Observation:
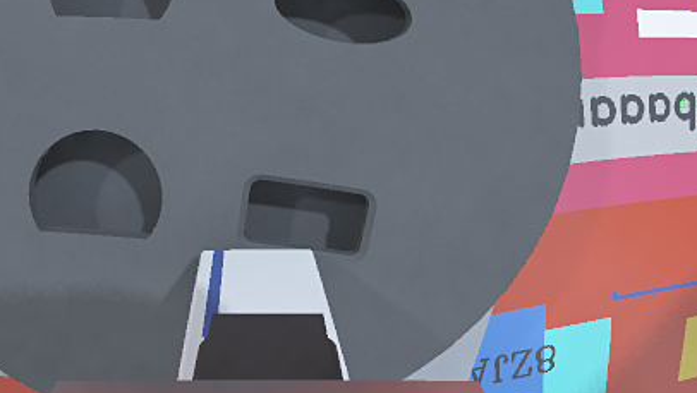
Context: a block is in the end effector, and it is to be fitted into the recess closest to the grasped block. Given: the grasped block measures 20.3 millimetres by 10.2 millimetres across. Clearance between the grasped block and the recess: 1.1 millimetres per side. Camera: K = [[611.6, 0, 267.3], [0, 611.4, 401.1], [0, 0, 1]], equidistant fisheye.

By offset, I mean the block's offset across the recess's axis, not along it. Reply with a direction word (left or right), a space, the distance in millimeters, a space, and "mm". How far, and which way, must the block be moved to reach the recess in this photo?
right 10.8 mm

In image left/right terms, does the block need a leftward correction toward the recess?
No

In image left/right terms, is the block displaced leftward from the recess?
Yes

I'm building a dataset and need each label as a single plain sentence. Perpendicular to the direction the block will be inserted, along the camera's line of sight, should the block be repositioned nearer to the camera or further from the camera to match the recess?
It should be repositioned nearer to the camera.

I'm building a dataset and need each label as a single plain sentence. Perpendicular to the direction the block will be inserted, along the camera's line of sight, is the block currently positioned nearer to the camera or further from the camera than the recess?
It is positioned further from the camera.

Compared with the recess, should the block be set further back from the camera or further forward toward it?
Further forward

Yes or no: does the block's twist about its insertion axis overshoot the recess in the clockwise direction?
No
